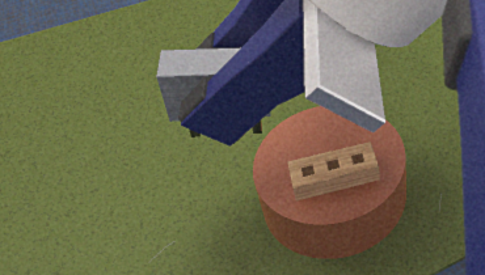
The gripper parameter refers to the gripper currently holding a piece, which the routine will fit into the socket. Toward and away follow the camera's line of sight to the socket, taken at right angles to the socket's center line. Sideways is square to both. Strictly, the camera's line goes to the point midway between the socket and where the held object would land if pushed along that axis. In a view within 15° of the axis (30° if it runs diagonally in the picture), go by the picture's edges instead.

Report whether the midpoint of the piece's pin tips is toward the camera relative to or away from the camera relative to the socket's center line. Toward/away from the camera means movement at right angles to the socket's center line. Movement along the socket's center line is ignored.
Toward
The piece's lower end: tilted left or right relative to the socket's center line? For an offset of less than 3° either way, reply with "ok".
Left
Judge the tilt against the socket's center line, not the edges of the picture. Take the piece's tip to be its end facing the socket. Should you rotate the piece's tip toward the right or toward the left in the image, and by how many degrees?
Toward the right, 4°
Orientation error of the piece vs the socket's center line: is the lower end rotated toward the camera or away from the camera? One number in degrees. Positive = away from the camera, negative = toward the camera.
5
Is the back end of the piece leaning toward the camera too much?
Yes
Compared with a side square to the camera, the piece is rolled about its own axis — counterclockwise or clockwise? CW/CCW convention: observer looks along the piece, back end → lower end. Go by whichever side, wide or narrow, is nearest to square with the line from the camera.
Clockwise
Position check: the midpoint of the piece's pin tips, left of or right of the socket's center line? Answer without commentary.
Left
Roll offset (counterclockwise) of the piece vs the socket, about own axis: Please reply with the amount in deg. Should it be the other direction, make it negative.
-9
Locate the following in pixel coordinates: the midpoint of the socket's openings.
(333, 163)
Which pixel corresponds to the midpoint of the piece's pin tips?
(227, 131)
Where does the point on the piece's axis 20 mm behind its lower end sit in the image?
(221, 100)
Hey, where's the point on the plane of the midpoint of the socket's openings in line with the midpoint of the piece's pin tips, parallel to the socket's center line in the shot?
(245, 191)
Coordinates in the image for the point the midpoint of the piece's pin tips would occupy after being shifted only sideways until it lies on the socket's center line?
(324, 104)
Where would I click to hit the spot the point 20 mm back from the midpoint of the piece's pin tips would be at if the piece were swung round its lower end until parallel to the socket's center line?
(216, 98)
